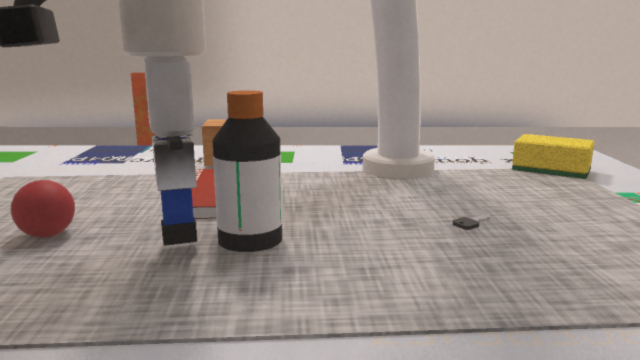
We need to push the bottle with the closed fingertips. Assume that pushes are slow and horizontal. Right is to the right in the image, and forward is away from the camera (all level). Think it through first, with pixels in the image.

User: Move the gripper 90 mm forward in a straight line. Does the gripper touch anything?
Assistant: Path of the gripper's tip: (179, 240) to (203, 205)
Height above the table: 7 mm to 7 mm
After 60 mm, a finger hits the notebook at (208, 206).
Answer: Yes.
